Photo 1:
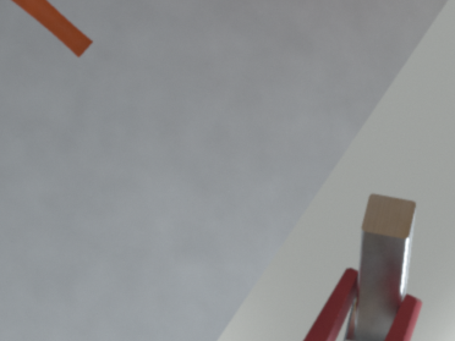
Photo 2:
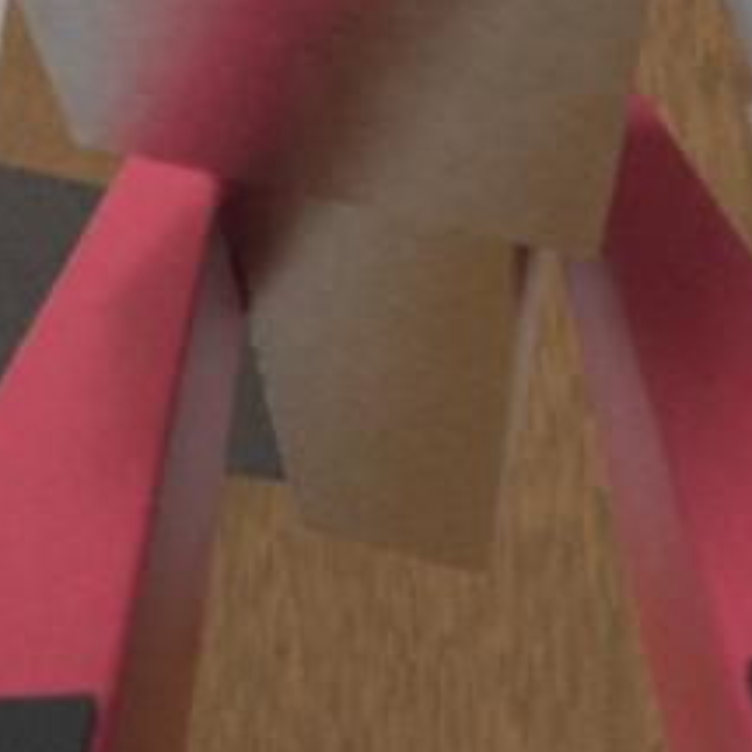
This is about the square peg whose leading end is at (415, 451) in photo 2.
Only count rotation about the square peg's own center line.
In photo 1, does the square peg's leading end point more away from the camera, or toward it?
Toward
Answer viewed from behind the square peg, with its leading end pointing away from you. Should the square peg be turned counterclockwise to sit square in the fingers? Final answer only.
Yes
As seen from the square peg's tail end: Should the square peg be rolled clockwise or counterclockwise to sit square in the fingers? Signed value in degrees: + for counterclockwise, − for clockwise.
17
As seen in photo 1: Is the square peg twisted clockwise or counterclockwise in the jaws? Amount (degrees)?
Counterclockwise, 17 deg
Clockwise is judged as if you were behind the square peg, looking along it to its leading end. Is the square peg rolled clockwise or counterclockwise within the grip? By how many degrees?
Clockwise, 17 deg
